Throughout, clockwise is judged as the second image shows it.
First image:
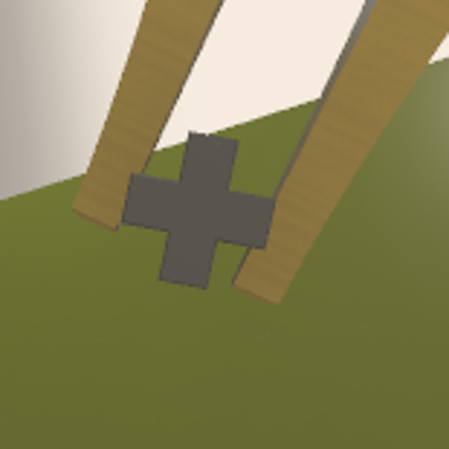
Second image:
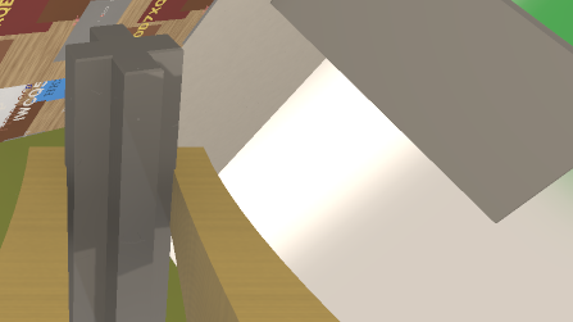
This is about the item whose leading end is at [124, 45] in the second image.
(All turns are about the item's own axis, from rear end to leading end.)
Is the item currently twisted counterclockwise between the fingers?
yes
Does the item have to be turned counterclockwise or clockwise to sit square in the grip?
clockwise
